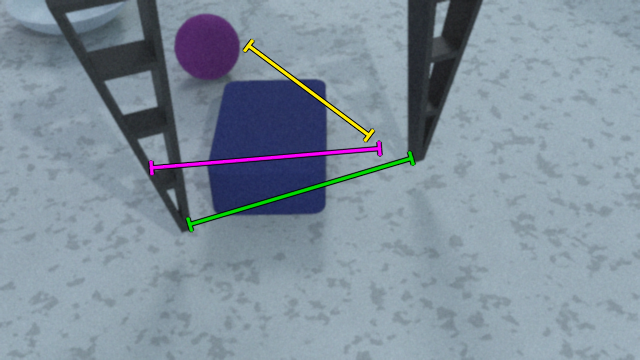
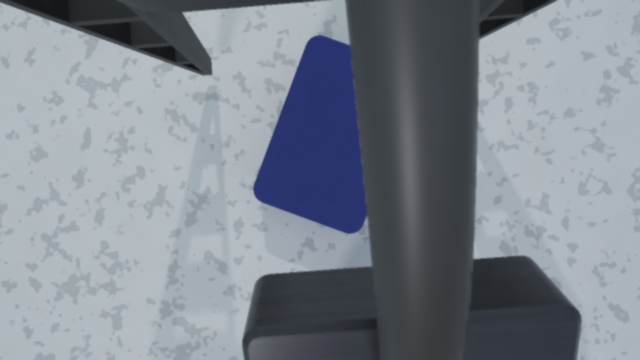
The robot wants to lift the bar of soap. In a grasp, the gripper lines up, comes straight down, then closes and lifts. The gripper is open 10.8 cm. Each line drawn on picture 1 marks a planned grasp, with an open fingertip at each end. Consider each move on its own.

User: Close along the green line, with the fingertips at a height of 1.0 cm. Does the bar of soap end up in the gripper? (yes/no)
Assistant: no

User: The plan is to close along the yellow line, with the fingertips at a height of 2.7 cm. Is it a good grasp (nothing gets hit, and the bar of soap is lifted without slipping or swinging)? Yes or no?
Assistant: No

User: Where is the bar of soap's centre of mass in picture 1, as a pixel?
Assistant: [272, 143]
